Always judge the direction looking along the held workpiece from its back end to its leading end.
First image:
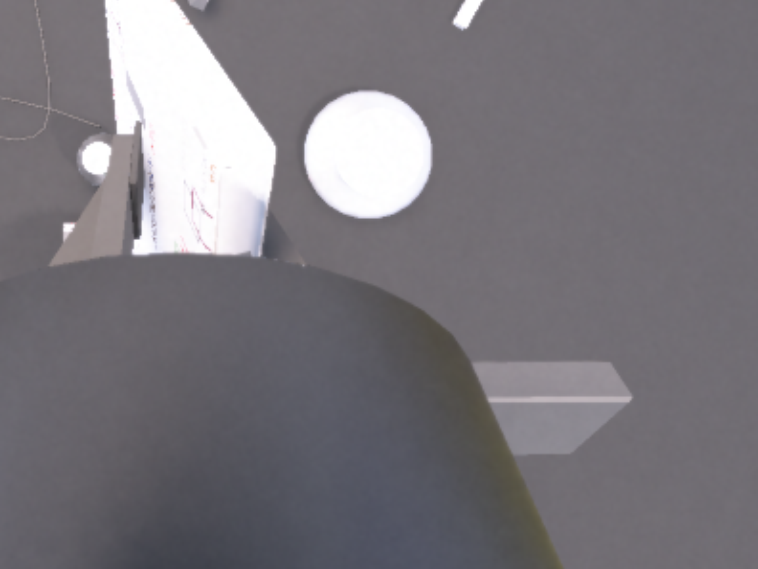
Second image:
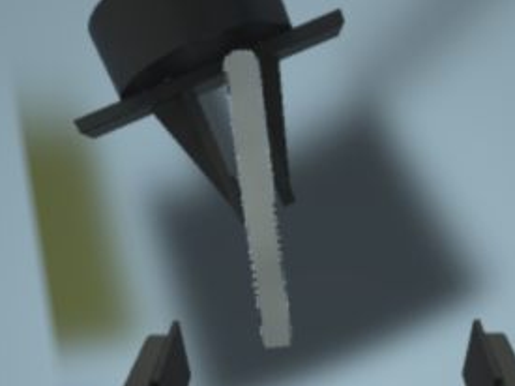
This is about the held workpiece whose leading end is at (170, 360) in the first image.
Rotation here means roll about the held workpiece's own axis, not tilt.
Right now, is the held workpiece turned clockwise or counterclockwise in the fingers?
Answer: counterclockwise
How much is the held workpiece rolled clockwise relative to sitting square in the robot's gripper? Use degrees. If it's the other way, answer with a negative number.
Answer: -16
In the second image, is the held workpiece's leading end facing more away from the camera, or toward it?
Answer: toward
